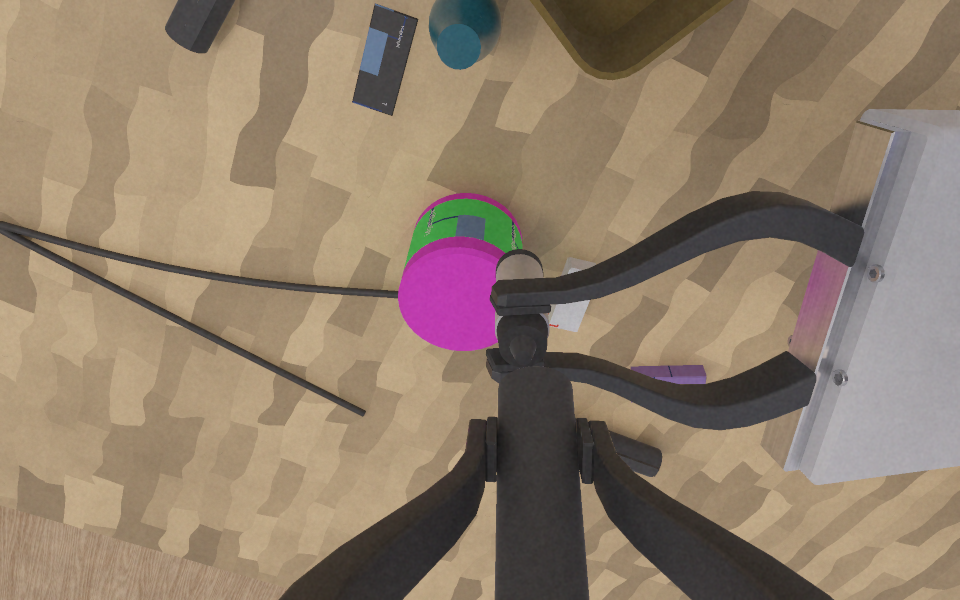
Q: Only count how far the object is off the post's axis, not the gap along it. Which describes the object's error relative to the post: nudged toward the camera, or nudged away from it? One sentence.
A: It's nudged away from the camera.
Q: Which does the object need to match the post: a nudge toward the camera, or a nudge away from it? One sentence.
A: It needs a nudge toward the camera.
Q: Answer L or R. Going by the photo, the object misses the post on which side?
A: R
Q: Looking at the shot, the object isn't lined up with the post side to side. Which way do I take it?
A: Left
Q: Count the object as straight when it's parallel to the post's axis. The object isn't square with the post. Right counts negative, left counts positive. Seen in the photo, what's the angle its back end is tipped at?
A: 2°
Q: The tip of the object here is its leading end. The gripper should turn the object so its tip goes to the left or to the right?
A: So the tip goes to the left.
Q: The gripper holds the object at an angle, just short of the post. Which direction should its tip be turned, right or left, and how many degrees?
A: Left, 2 degrees
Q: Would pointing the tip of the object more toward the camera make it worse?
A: Yes
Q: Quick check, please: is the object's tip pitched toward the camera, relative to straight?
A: Yes
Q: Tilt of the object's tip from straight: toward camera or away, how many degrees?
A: Toward, 19°
